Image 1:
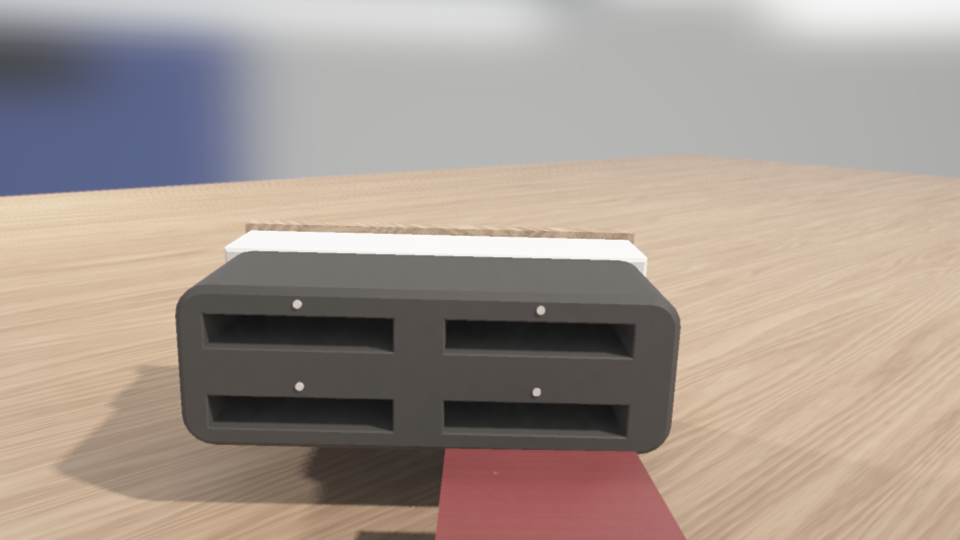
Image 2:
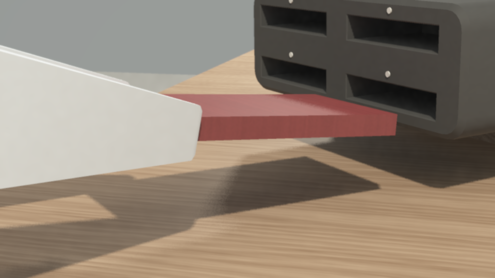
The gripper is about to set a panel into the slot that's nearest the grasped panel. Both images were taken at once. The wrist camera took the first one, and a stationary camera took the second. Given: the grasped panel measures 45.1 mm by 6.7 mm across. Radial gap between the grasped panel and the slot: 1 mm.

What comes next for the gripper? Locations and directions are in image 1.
Swing the panel's back end 6° further from the camera, pivoting on its leading end. Move the panel 0.9 mm to the right and 4.3 mm nearer to the camera. Then slide it straight in.

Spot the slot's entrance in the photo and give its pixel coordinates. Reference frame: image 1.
(535, 419)

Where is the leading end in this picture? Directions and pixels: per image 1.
(540, 463)

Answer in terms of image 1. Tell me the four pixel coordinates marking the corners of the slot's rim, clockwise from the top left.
(443, 401), (628, 405), (625, 437), (442, 433)

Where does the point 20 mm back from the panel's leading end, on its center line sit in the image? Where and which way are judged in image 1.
(548, 499)

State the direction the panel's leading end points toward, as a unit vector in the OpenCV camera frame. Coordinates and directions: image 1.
[0.01, -0.12, 0.99]

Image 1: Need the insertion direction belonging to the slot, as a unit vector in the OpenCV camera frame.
[0.00, -0.23, 0.97]

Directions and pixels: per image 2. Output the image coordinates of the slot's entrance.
(387, 95)

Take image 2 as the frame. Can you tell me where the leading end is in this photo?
(353, 113)

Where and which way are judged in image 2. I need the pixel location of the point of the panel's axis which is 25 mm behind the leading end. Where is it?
(290, 114)

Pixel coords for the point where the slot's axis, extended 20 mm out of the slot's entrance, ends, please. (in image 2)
(340, 102)

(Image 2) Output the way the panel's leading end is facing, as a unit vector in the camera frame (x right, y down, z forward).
[0.86, -0.03, 0.50]

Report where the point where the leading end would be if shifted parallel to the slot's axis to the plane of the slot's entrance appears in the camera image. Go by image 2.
(387, 108)

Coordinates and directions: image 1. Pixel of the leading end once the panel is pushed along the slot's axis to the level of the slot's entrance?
(534, 435)
